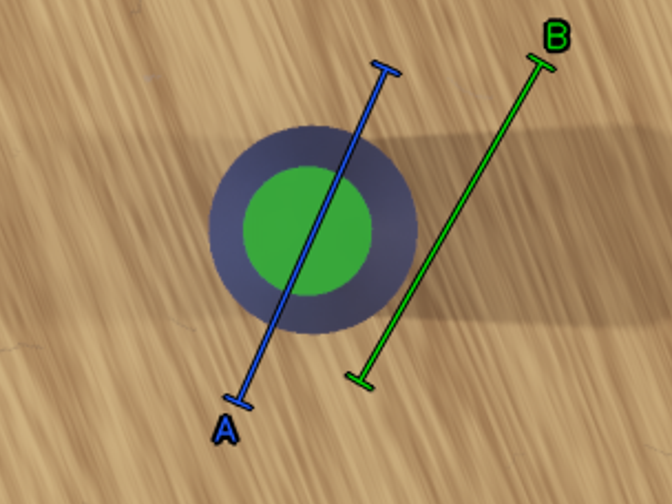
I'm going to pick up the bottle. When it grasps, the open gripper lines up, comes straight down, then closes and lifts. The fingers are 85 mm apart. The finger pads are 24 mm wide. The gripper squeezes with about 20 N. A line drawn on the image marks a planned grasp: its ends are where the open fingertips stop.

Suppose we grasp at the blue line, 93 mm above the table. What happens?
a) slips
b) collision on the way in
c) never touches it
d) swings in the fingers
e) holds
e
